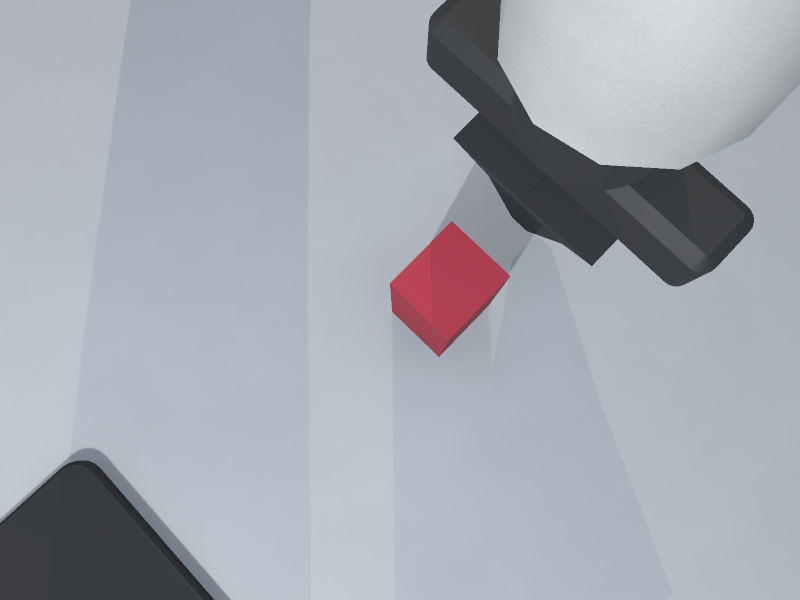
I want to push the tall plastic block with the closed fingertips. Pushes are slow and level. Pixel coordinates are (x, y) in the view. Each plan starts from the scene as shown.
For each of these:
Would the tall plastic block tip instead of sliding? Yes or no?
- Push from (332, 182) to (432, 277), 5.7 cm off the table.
Yes
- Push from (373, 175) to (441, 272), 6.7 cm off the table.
Yes
